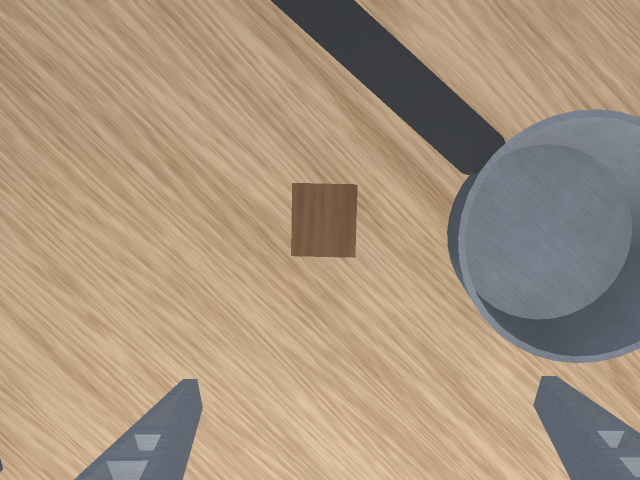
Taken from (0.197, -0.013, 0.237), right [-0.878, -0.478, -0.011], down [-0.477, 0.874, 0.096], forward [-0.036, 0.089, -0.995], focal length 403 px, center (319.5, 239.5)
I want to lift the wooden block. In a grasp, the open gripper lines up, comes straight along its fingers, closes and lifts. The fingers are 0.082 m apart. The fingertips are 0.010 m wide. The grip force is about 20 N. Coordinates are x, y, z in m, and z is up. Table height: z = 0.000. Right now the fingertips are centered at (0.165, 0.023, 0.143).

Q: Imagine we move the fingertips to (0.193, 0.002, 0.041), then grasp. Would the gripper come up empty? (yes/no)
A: no

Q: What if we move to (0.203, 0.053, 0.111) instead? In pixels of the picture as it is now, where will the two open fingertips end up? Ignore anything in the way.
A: (84, 370) and (336, 368)

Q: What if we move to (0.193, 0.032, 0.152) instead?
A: (57, 387) and (429, 384)

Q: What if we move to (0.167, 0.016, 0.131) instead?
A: (217, 348) and (519, 345)

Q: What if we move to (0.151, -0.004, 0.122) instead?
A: (307, 305) and (589, 302)

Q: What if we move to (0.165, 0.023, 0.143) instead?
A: (201, 394) and (538, 391)

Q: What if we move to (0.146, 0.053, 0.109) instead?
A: (242, 445) and (486, 444)

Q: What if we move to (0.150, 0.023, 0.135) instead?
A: (261, 406) and (572, 403)

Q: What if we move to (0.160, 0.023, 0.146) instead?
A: (214, 408) and (560, 405)
